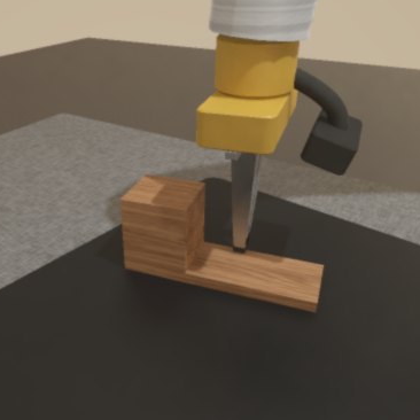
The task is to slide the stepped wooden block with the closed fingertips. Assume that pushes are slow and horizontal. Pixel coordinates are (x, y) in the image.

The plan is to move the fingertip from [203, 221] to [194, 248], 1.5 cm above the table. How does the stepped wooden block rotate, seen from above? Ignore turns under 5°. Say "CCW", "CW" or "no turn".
CW
